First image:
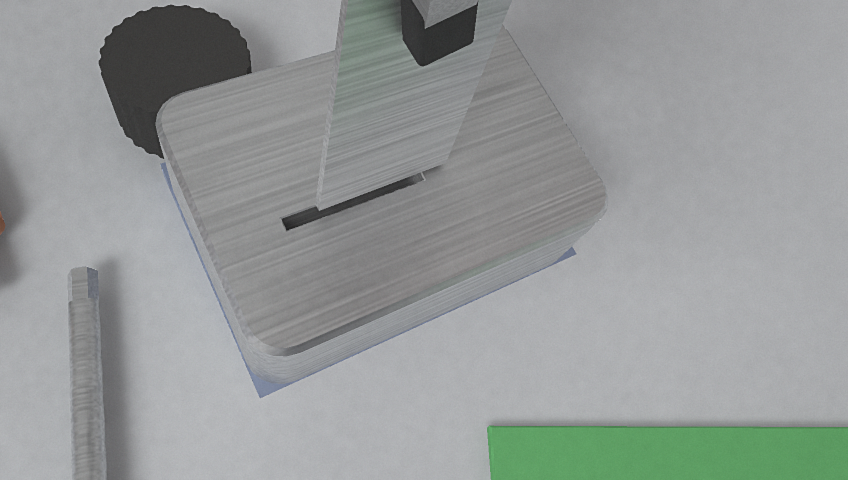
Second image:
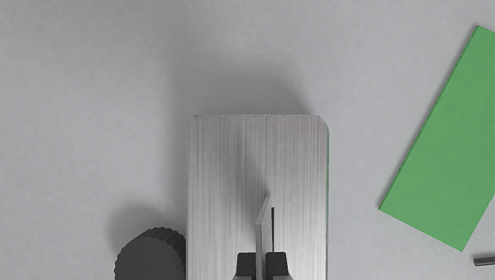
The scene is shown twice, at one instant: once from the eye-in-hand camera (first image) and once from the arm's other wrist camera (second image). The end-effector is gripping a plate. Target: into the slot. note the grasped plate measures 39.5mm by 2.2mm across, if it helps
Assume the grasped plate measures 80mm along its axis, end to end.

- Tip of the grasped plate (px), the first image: (383, 183)
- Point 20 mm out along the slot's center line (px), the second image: (271, 256)
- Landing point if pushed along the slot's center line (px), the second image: (269, 229)

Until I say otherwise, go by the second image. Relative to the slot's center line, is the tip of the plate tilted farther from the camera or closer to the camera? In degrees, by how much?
Farther, 3.0°

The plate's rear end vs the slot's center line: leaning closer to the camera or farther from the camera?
Closer

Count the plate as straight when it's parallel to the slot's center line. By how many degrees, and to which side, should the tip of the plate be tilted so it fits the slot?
4.3° to the left

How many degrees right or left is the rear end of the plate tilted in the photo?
4.3° left.
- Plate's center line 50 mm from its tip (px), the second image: (264, 256)

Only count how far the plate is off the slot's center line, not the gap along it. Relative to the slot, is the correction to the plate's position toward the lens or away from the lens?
Away from the lens

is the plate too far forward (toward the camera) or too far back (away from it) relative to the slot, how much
too far forward, 8.2 mm
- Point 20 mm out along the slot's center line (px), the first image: (364, 161)
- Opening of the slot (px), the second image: (270, 244)
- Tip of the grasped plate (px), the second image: (269, 230)
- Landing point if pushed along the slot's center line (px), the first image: (381, 187)
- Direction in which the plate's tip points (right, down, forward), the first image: [-0.20, 0.47, 0.86]
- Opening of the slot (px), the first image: (355, 198)

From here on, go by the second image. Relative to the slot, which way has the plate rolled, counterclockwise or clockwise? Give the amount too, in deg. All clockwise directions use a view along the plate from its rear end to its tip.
Counterclockwise, 1.9°
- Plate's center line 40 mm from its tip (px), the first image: (410, 84)
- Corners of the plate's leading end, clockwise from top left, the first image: (315, 204), (441, 157), (445, 163), (318, 211)

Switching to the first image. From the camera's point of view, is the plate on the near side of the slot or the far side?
The far side.

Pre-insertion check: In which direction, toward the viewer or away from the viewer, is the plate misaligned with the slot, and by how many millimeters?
Away from the viewer, 5.6 mm
